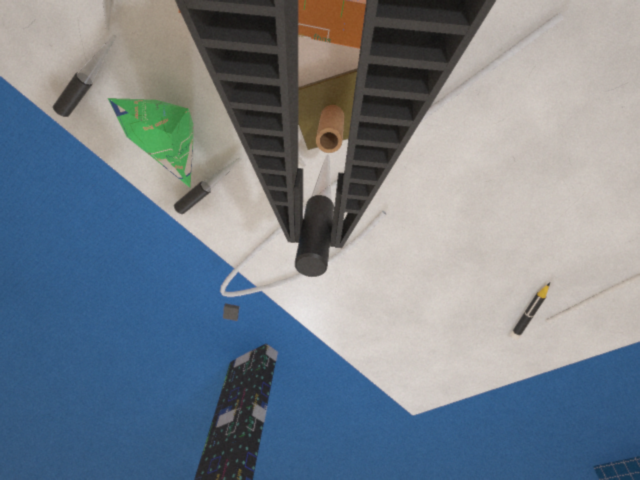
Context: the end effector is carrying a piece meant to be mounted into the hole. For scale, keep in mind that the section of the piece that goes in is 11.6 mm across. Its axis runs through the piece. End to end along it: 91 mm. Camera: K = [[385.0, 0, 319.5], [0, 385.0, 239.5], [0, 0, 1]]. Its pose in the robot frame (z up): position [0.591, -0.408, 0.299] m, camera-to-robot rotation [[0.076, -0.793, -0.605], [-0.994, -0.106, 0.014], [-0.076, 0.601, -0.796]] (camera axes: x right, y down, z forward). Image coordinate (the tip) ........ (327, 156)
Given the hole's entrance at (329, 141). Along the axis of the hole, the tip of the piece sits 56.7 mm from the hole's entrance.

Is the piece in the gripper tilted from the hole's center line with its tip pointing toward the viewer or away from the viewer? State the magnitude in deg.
toward, 4 degrees
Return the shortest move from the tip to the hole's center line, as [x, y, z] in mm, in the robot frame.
[-14.3, 1.2, 0.0]
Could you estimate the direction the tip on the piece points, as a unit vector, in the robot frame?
[0.07, -0.01, -1.00]
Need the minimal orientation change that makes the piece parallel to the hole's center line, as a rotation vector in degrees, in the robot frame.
[1, 4, 0]
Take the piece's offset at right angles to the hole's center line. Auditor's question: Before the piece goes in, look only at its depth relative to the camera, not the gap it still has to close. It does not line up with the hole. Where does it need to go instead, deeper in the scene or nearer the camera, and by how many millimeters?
Deeper in the scene, 14 mm
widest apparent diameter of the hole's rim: 19 px
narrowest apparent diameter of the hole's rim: 18 px
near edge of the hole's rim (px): (330, 132)
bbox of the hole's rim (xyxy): [319, 132, 338, 149]
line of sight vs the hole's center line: 23 degrees
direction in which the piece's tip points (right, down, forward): [0.09, -0.65, 0.75]
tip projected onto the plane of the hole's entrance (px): (332, 121)
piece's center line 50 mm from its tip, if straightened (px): (321, 201)
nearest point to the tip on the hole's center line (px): (323, 178)
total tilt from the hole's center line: 4 degrees
